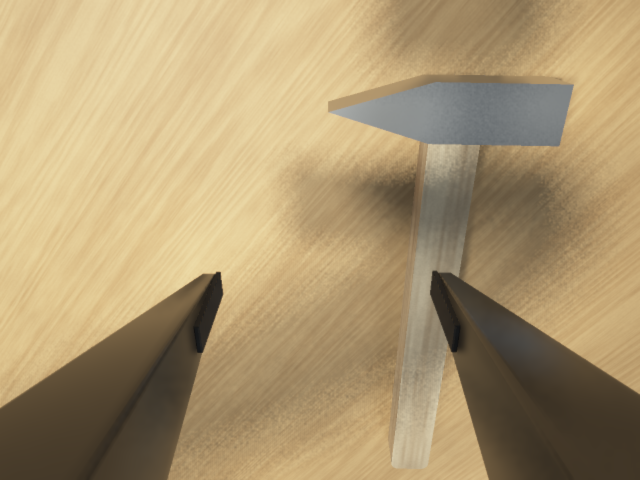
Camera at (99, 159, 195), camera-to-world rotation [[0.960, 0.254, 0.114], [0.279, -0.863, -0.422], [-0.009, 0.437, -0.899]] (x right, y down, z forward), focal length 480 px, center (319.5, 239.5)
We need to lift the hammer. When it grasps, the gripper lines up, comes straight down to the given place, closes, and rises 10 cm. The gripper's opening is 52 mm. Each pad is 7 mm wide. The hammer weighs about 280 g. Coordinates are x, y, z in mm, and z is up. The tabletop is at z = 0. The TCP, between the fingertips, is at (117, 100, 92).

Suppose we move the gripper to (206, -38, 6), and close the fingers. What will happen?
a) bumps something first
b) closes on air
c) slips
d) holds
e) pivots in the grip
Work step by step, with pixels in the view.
Open fingertips: (363, 447) and (457, 447)
Their height above the table: 6 mm
Way in: clear.
The fingers overlap it by 10 mm from their tips.
Width at the pads: 18 mm
Once gripped, the pads press on it head-on.
Weight: about 280 g
Center of mass: (457, 140), 173 mm horizontally from the middle of where it's gripped
That's more twist than the pads can resist.
Answer: e

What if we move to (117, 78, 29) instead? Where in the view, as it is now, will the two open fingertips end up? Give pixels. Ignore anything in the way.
(243, 243) and (377, 243)

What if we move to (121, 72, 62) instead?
(237, 309) and (394, 308)

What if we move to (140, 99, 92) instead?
(311, 308) and (515, 307)

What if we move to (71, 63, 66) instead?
(75, 300) and (237, 299)
